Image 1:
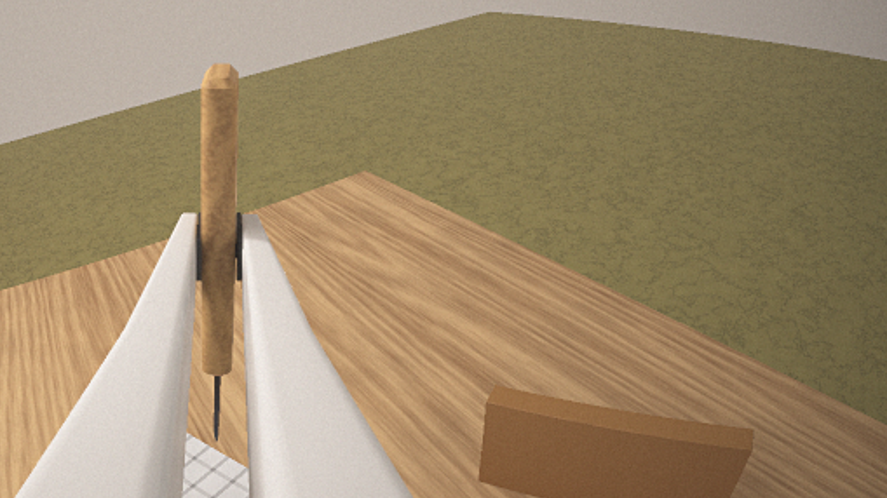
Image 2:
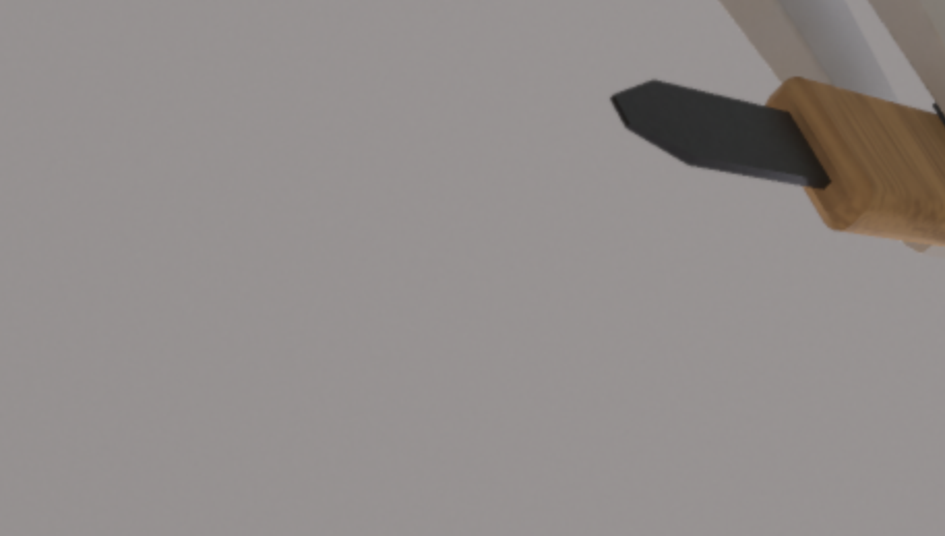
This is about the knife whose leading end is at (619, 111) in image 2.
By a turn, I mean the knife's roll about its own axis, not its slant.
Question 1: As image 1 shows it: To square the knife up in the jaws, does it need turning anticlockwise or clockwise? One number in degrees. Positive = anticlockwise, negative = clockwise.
+2
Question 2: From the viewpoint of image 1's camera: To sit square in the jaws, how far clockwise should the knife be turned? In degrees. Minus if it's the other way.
-2
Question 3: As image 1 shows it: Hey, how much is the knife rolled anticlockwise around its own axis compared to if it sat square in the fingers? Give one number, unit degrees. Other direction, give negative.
-2
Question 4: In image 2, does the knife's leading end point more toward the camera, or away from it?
Toward
